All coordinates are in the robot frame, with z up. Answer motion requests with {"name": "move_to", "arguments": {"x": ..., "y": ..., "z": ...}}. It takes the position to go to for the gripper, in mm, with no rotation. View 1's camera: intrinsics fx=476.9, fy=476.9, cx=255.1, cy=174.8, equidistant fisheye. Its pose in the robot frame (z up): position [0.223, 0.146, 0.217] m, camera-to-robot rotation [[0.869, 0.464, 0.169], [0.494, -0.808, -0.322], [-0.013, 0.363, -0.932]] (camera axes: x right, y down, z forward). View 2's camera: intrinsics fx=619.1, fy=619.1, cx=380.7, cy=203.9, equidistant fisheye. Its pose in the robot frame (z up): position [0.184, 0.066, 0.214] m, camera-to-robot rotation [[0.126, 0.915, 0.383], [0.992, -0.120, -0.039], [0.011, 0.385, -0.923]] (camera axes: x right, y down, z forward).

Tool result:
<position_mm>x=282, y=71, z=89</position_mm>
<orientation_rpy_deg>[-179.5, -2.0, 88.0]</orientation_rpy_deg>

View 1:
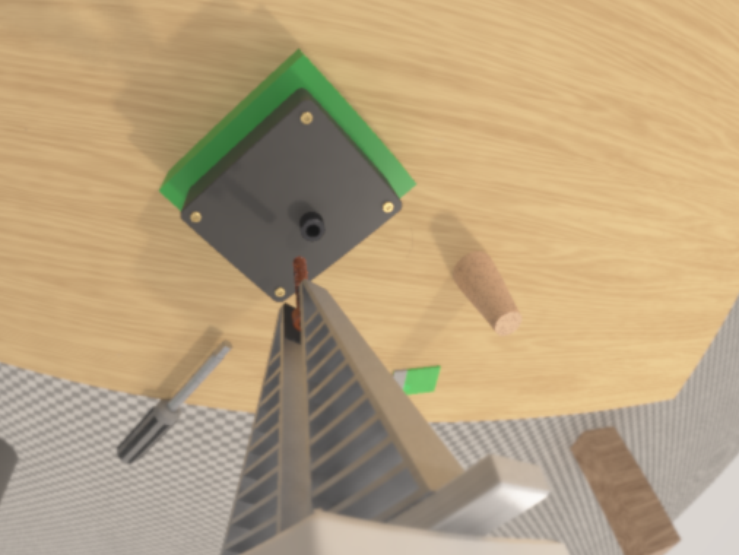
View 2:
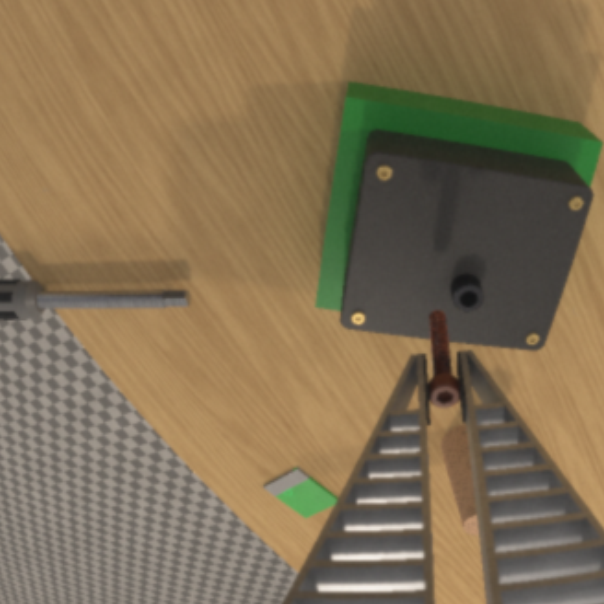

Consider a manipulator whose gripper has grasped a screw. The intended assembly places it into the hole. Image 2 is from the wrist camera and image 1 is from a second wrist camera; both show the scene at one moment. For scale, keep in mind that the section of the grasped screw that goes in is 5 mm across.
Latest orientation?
[-179.5, -2.0, 88.0]

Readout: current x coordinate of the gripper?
282

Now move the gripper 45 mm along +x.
{"name": "move_to", "arguments": {"x": 327, "y": 71, "z": 89}}

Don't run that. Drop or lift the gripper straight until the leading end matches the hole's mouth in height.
{"name": "move_to", "arguments": {"x": 282, "y": 71, "z": 81}}
